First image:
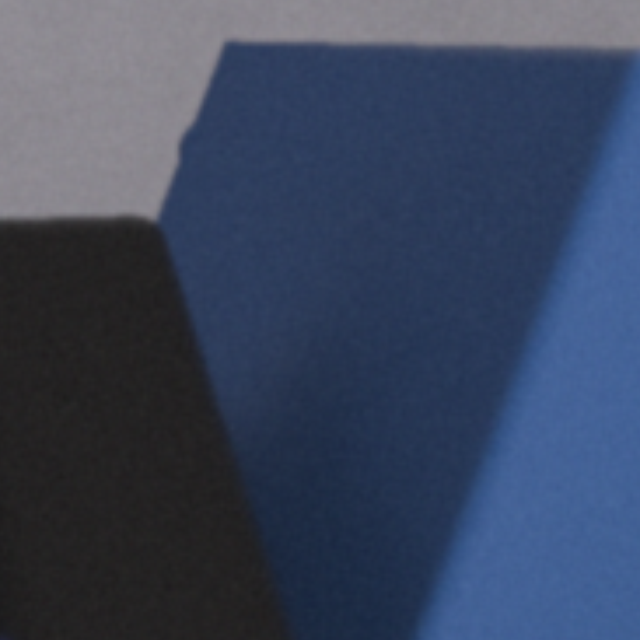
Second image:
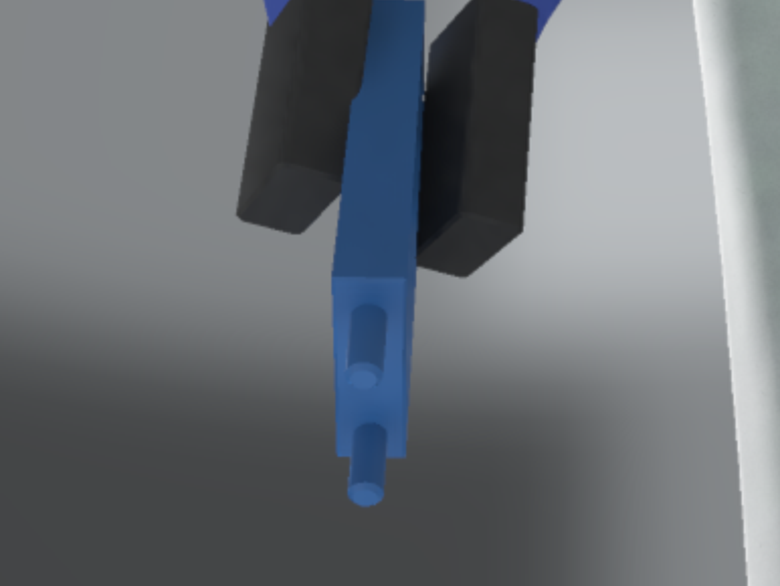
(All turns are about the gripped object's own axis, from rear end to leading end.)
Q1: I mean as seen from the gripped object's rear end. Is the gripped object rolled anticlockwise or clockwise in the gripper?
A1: Clockwise

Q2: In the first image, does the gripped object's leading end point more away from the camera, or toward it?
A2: Away

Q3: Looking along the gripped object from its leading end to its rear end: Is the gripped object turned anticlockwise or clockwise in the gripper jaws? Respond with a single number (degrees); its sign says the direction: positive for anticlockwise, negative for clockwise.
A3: 23

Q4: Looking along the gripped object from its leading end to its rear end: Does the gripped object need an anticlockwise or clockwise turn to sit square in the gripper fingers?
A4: Clockwise
